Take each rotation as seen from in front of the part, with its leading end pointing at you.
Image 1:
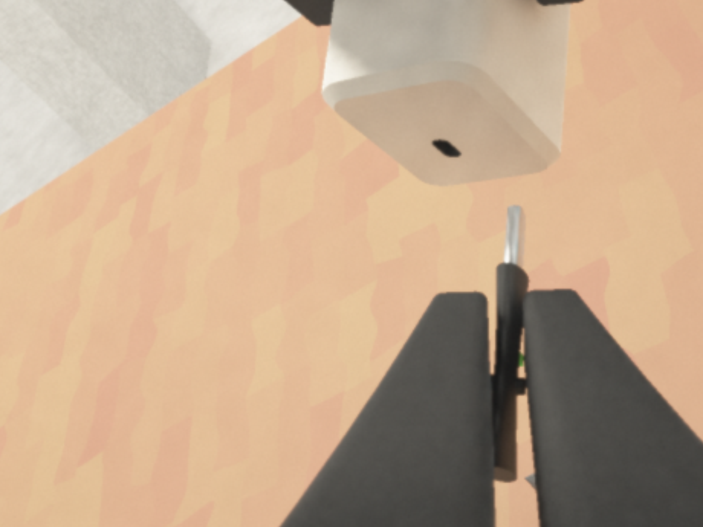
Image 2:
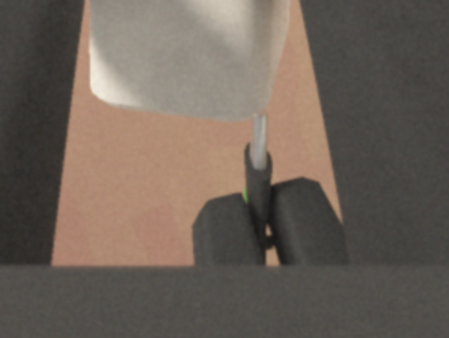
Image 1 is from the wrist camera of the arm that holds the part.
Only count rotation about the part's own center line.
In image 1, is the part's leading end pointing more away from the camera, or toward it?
Away

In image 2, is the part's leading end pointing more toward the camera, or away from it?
Toward
